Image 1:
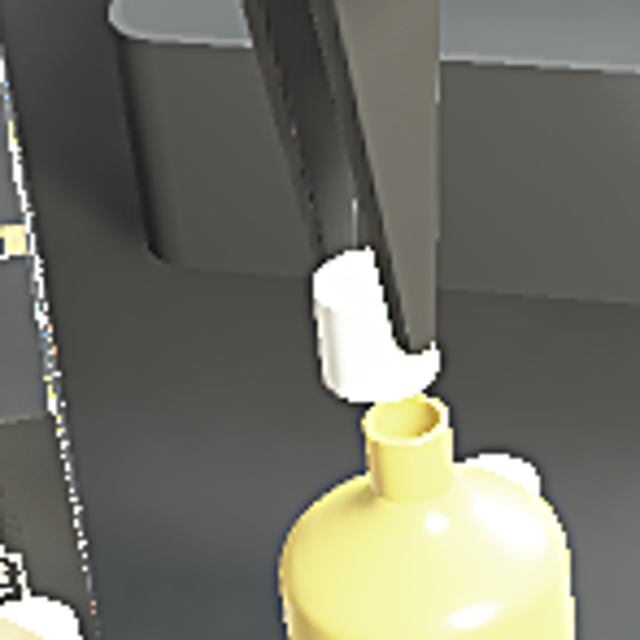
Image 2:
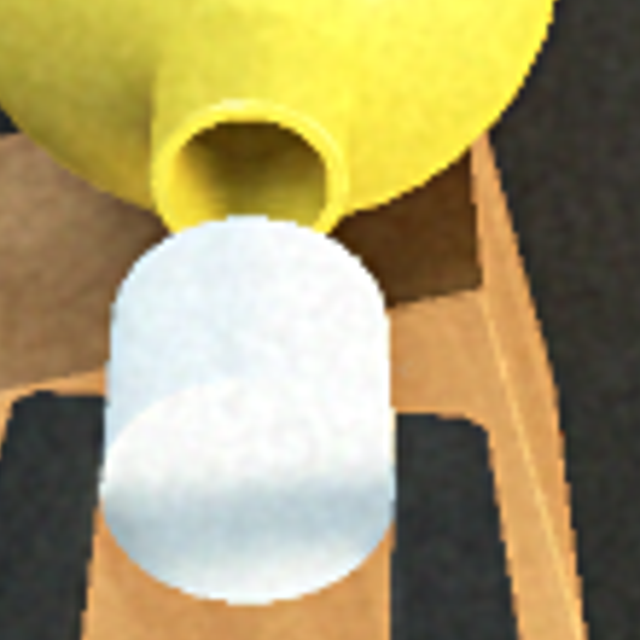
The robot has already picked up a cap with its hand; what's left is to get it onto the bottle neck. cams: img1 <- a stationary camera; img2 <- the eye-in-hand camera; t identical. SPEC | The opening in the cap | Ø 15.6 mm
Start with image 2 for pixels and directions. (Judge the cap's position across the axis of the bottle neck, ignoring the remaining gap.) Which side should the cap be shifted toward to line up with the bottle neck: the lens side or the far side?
the lens side

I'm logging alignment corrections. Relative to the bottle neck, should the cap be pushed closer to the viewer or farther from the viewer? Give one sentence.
It should be pushed closer to the viewer.
